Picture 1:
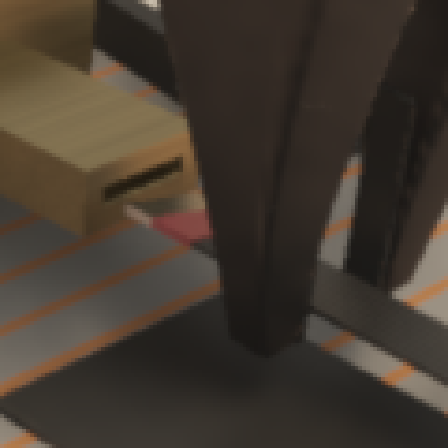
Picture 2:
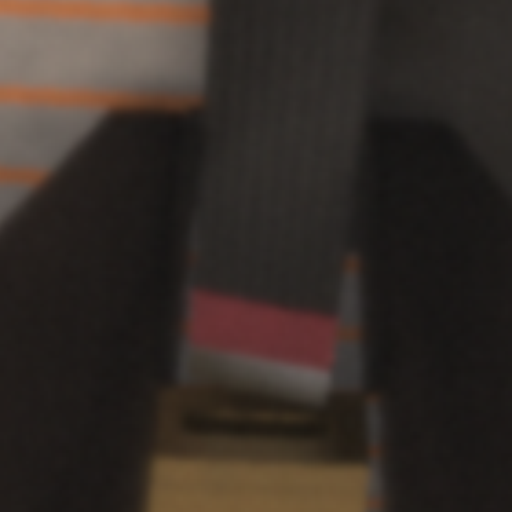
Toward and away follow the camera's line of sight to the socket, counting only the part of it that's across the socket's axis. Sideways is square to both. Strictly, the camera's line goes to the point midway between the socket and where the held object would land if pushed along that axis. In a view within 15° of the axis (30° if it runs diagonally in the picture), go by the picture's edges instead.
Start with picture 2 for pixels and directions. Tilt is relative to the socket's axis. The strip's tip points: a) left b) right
a
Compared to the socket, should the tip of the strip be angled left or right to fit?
Right.
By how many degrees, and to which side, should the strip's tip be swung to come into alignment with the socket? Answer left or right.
2 degrees, right
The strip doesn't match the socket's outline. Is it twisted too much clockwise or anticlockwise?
clockwise
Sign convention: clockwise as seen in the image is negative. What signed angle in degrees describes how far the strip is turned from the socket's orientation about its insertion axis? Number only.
-10
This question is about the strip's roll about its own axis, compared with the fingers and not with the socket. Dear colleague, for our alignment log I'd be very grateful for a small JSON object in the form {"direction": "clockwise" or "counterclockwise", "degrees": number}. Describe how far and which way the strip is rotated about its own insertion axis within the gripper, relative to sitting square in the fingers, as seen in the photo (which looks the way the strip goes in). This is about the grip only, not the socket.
{"direction": "clockwise", "degrees": 10}
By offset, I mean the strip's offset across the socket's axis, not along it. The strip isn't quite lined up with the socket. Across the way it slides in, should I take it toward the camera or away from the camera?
toward
